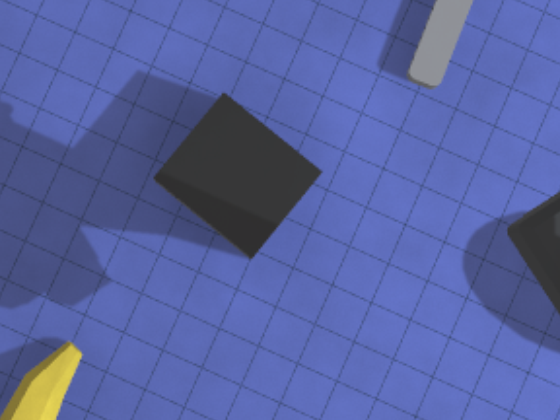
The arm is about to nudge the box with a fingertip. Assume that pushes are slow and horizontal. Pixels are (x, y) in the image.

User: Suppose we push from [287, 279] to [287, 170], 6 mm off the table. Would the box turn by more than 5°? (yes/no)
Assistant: yes
